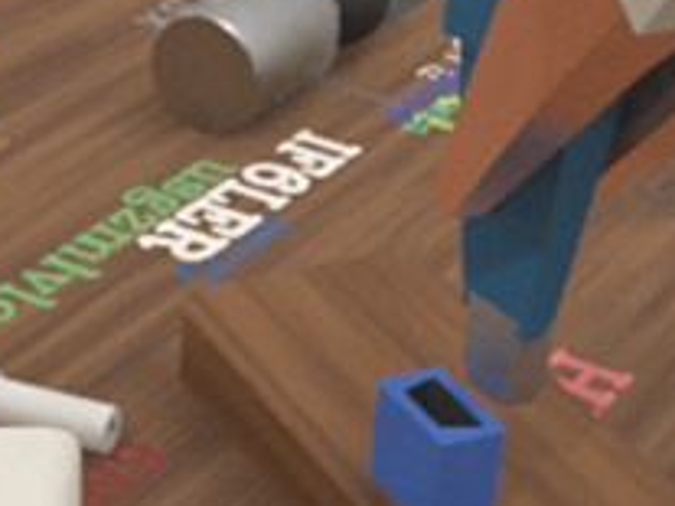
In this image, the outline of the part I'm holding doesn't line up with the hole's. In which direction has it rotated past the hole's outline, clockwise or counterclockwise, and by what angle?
Counterclockwise, 8.8°.
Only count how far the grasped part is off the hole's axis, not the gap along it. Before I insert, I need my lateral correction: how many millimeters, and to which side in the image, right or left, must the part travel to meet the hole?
7.5 mm, left
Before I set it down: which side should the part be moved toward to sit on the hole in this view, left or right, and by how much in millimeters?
Left, 7.5 millimeters
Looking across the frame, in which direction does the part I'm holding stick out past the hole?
To the right.
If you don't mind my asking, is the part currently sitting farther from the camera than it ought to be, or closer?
farther
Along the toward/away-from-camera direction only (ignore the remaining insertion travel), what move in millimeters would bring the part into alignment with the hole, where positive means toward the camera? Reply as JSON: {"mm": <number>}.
{"mm": 5.6}
